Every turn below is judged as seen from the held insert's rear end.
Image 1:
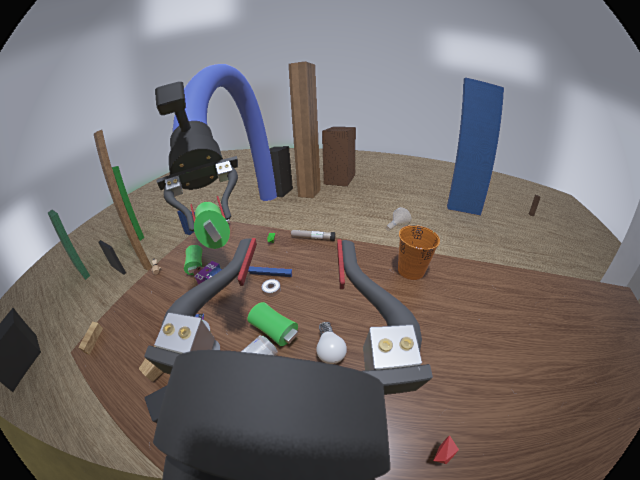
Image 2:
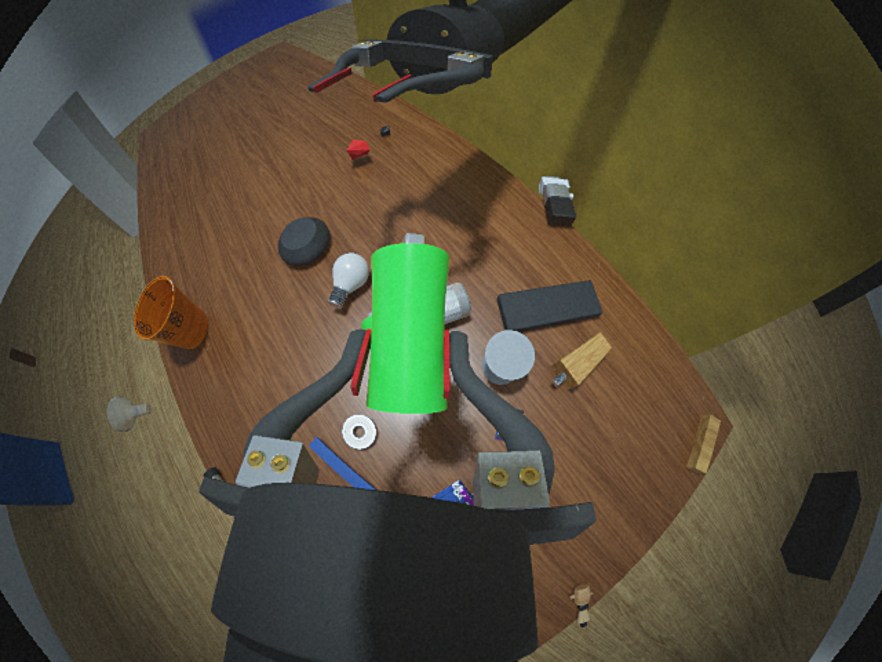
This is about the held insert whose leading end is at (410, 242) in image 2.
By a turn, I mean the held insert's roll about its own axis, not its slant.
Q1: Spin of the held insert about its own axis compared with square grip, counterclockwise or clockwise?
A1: clockwise
